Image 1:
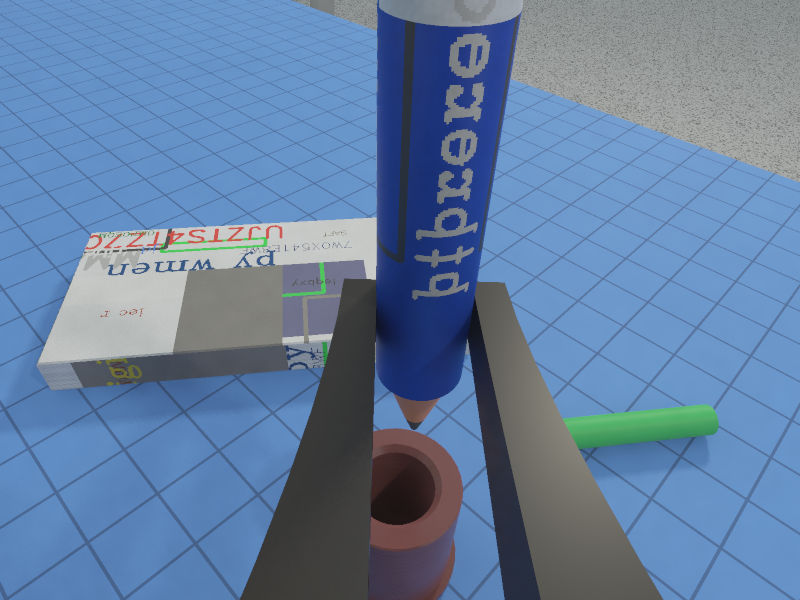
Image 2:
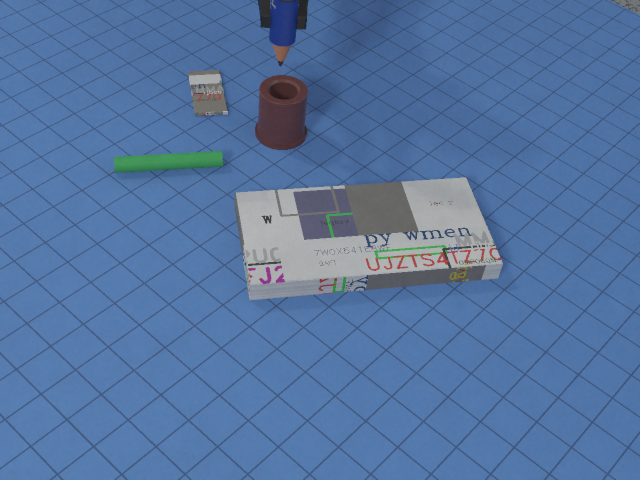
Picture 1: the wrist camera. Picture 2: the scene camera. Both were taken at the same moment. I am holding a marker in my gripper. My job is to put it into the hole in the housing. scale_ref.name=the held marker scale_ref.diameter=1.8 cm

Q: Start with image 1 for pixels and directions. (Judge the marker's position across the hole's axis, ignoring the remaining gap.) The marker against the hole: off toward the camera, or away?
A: away
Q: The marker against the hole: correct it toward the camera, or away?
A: toward the camera
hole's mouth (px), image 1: (396, 483)
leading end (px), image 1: (414, 426)
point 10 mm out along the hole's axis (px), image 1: (397, 462)
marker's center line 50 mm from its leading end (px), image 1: (427, 259)
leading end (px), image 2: (280, 65)
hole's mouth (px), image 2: (283, 89)
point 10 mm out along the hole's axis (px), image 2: (284, 77)
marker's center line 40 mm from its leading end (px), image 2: (284, 15)
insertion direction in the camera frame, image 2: [-0.08, 0.69, 0.72]
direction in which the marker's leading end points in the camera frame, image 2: [-0.09, 0.69, 0.72]
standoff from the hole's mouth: 22 mm
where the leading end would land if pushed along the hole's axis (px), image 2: (278, 91)
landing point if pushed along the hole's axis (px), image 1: (409, 475)
